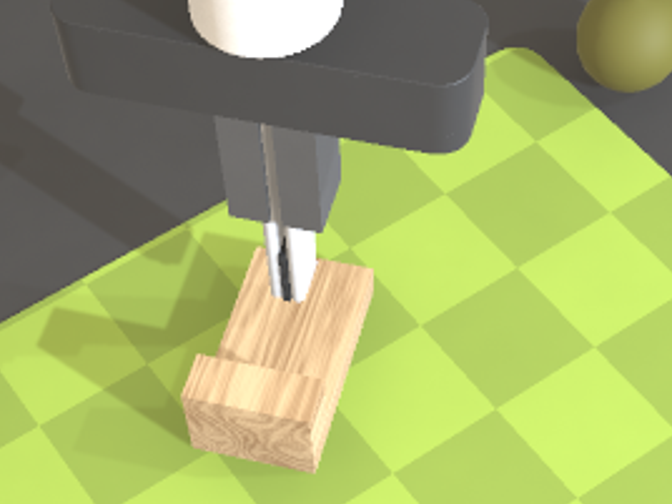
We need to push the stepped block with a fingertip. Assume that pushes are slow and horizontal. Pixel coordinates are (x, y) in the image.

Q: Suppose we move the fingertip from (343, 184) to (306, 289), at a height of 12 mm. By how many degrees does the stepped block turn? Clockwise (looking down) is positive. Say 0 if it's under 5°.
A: 0
